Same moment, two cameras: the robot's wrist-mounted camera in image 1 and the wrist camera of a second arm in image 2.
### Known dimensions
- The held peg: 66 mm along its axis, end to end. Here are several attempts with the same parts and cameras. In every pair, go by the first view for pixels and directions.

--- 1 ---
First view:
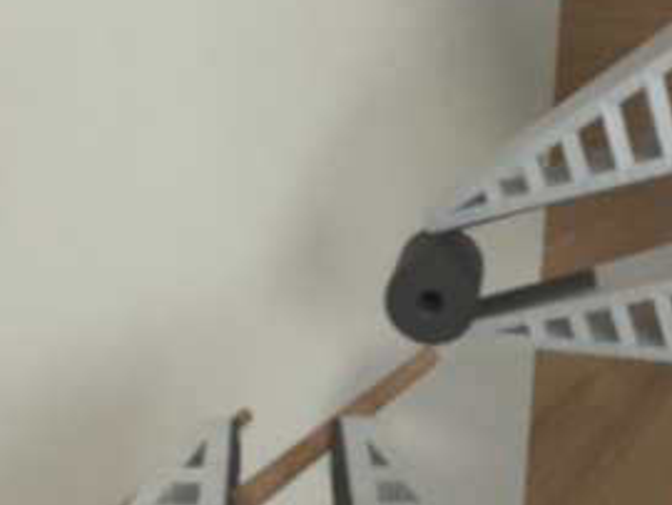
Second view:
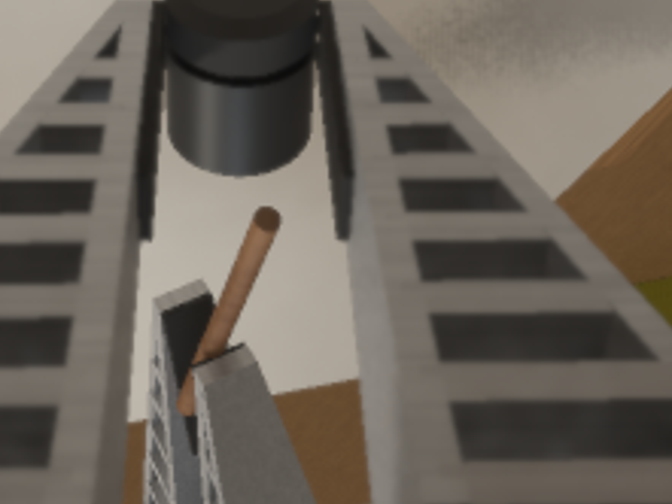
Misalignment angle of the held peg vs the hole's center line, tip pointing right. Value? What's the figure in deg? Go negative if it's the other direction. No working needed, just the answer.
17.3

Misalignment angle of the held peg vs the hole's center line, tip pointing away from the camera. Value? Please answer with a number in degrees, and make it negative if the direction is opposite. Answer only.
1.8
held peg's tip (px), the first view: [430, 355]
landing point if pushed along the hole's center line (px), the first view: [440, 320]
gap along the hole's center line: 17 mm

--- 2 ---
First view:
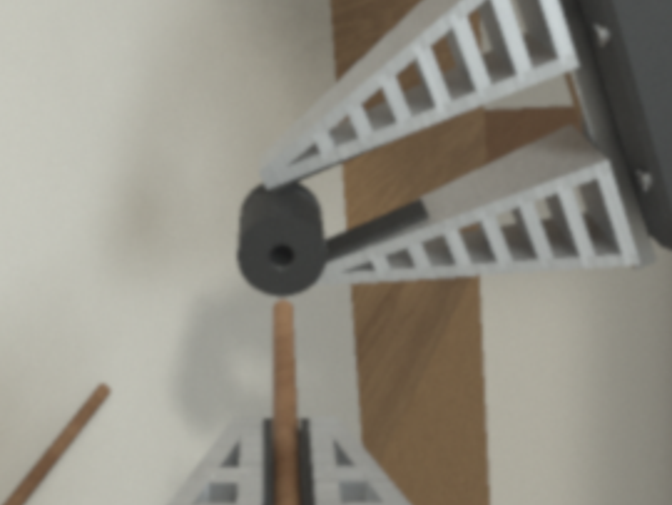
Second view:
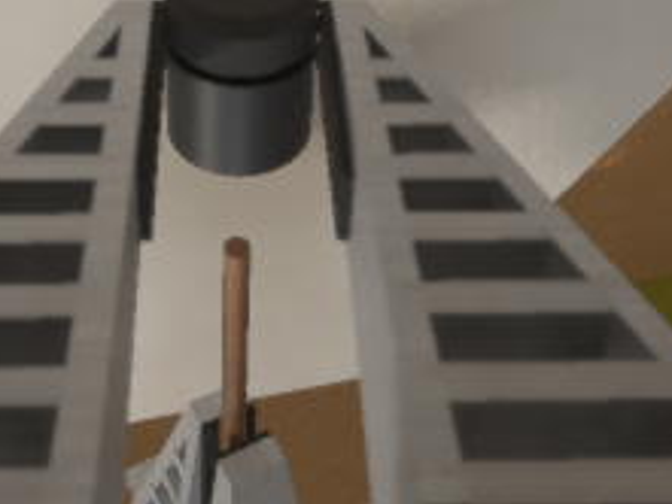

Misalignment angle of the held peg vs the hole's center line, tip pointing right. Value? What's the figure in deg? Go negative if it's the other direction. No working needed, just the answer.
0.0

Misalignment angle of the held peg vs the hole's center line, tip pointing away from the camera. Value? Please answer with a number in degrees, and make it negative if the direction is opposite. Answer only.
0.0
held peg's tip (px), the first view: [283, 309]
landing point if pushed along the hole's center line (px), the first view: [281, 257]
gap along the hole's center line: 24 mm

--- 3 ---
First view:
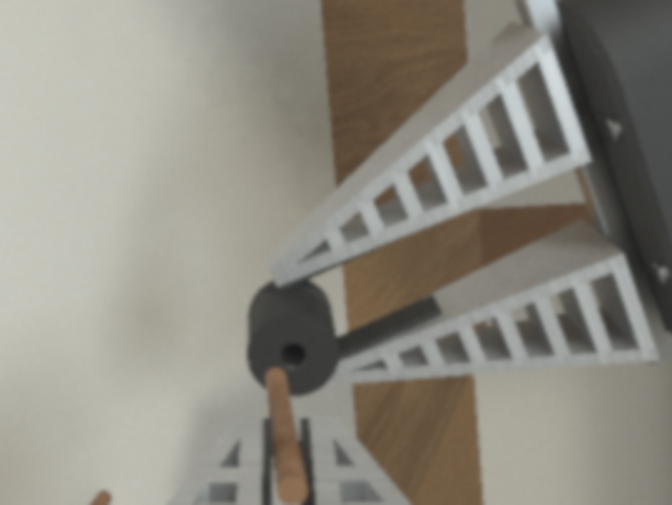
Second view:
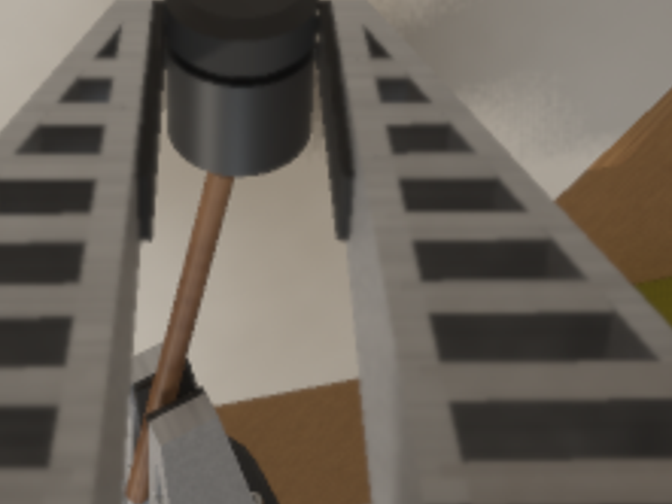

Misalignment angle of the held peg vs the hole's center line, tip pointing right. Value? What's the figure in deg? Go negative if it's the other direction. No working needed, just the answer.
-1.8

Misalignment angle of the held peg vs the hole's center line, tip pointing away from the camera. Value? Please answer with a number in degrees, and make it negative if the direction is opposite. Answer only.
13.5
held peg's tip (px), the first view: [275, 377]
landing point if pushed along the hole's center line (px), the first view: [275, 353]
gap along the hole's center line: 11 mm

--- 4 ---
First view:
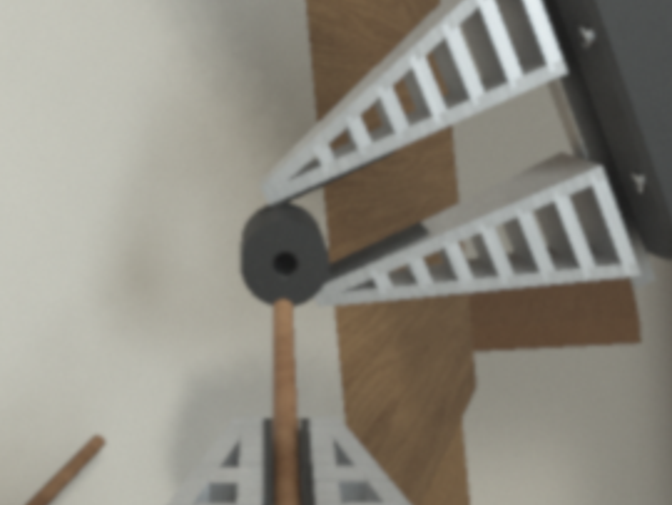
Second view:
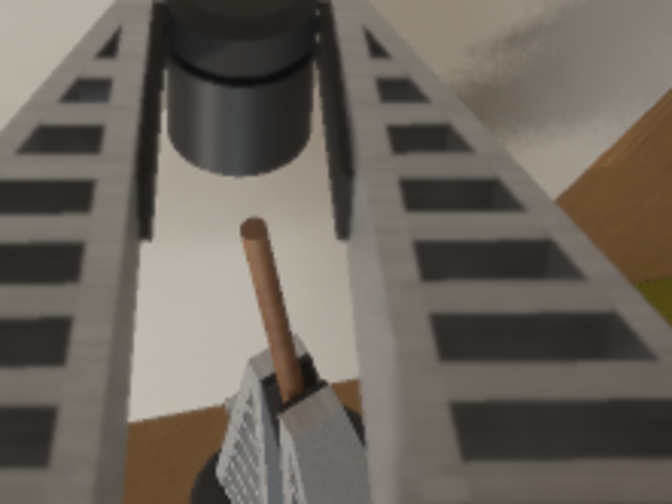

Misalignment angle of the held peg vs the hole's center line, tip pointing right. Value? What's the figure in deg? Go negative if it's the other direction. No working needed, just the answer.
1.5

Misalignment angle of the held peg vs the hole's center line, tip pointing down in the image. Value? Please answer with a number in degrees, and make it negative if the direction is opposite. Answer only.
-11.7
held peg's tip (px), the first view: [283, 309]
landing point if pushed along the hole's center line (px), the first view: [279, 279]
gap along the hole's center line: 23 mm

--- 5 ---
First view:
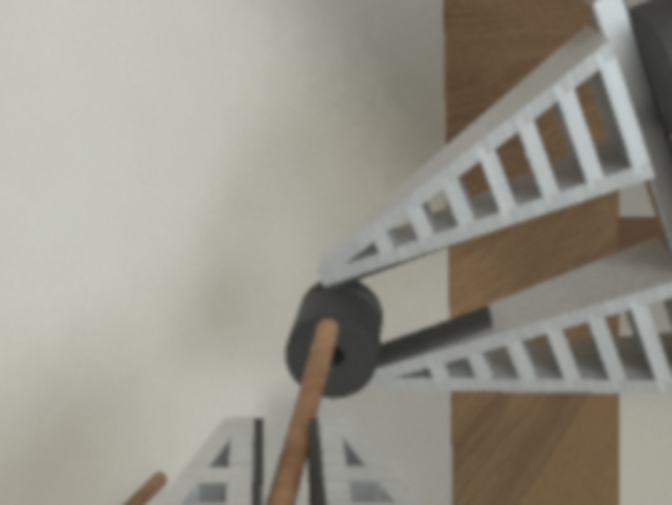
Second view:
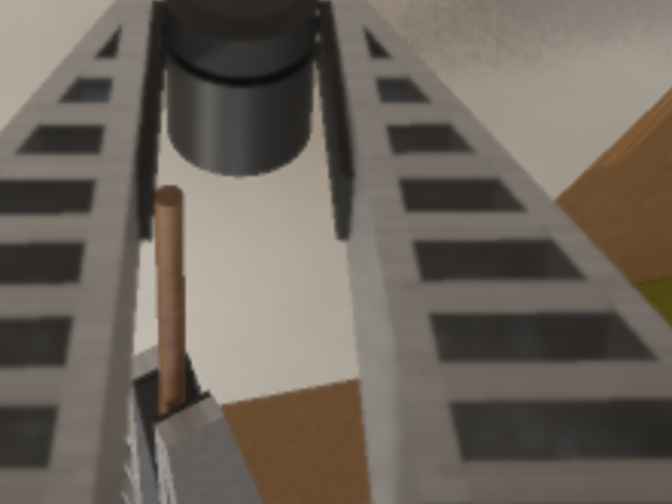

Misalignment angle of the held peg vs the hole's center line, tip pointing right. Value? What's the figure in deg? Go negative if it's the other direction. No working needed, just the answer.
0.0

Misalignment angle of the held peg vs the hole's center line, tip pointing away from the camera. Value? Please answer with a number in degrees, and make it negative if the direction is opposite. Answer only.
0.0
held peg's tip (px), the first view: [327, 328]
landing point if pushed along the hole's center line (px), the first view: [332, 311]
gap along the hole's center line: 9 mm
